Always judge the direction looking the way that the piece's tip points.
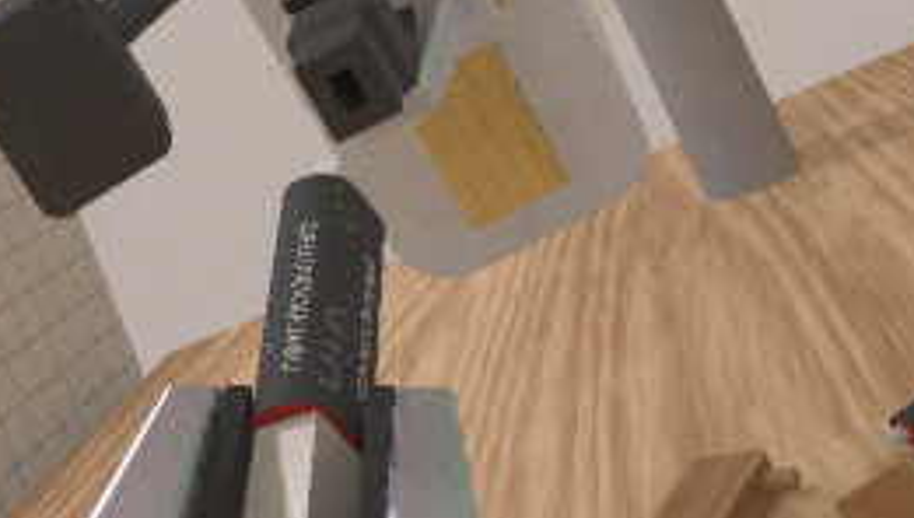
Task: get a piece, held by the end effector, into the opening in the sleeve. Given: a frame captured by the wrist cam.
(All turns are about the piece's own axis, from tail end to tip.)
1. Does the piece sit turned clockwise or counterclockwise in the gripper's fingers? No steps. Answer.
Counterclockwise
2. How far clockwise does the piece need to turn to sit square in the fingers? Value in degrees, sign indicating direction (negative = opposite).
28
